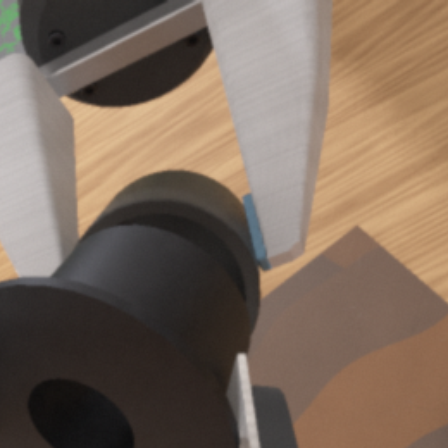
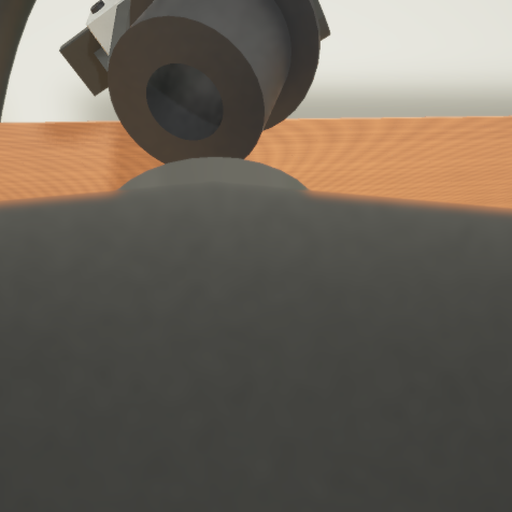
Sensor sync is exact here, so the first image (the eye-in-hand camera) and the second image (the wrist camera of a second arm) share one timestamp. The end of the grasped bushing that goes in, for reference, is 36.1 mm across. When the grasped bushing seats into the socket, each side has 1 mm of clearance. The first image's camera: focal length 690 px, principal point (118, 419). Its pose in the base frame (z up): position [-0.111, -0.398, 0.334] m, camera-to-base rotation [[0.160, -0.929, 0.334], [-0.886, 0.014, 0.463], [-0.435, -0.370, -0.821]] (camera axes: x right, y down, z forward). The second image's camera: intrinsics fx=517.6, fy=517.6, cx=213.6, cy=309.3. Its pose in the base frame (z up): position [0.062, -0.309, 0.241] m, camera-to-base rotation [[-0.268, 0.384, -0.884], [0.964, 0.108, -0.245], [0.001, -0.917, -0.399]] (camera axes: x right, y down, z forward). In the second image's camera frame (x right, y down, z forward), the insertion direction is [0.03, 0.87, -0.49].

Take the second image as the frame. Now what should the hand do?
Tilt the grasped bushing's tail end 20° to the left and 8° nearer to the camera, pivoting on its leading end. Move the grasped bushing 5.0 mm to the right and 6.3 mm further from the camera. Then slide it straight in.
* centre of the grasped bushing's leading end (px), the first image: (151, 319)
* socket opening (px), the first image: (159, 300)
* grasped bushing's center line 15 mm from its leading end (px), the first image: (116, 370)
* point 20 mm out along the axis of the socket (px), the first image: (148, 333)
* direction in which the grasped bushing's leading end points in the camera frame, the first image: [0.41, -0.65, 0.64]
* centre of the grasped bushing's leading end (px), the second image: (184, 104)
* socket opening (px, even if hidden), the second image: (211, 239)
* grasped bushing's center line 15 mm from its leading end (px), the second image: (205, 70)
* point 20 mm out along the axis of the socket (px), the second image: (208, 165)
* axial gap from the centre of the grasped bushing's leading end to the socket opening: 32.1 mm
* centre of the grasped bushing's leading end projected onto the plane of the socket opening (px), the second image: (185, 219)
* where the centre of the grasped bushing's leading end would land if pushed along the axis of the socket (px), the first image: (169, 266)
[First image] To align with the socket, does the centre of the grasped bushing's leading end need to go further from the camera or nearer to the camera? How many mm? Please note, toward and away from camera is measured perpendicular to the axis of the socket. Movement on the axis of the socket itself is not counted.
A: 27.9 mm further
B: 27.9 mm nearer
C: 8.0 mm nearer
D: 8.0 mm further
D
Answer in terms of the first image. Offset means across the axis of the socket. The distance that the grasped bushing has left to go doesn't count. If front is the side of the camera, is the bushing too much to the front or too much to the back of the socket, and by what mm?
Too much to the front, 8.0 mm.
